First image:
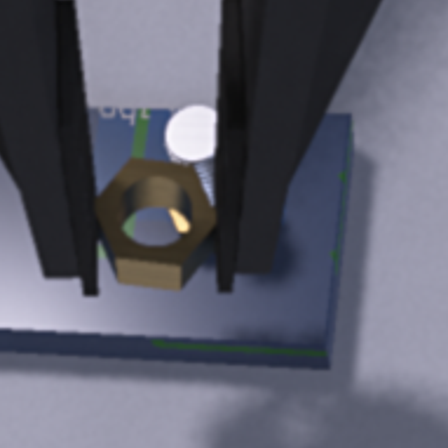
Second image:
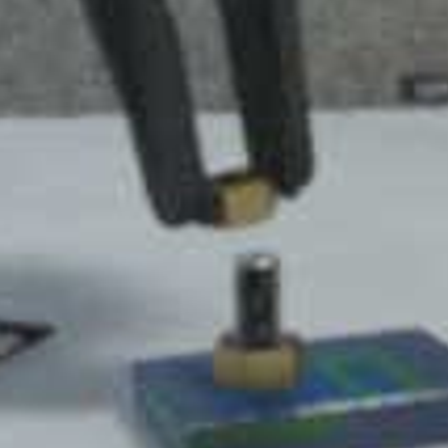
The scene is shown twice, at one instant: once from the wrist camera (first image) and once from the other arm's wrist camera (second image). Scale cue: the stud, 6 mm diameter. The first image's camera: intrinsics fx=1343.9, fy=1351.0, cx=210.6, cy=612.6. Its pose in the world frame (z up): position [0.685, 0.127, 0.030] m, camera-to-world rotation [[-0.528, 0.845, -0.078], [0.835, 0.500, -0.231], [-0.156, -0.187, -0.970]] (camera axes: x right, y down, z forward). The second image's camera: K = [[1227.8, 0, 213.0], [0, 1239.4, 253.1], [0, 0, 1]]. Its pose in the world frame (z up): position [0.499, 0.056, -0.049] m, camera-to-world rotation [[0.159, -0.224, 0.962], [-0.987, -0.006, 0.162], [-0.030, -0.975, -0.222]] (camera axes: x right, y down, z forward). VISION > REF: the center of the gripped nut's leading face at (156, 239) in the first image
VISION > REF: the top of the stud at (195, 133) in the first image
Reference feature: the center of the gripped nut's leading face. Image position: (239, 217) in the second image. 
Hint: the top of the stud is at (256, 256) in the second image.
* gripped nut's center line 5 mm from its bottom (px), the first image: (155, 211)
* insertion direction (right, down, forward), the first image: [0.16, 0.19, 0.97]
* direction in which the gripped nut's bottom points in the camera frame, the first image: [-0.02, 0.21, 0.98]
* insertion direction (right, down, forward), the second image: [0.03, 0.97, 0.22]
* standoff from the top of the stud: 2 mm
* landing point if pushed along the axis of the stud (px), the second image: (240, 236)
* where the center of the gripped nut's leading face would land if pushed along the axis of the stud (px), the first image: (161, 251)
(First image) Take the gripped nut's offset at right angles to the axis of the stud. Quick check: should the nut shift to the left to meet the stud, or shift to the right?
It should shift to the right.
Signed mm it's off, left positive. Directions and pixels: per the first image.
7 mm
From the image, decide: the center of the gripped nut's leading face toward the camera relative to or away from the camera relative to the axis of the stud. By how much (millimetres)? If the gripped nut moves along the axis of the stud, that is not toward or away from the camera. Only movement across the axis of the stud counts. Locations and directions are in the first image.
toward, 10 mm
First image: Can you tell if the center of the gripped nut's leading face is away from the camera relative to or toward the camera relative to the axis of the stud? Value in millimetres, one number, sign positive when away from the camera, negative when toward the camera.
-10
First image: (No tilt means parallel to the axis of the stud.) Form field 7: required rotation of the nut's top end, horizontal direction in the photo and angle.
Left, 10°
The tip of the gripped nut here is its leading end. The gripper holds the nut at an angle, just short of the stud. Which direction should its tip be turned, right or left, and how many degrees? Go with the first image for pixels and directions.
Right, 10 degrees
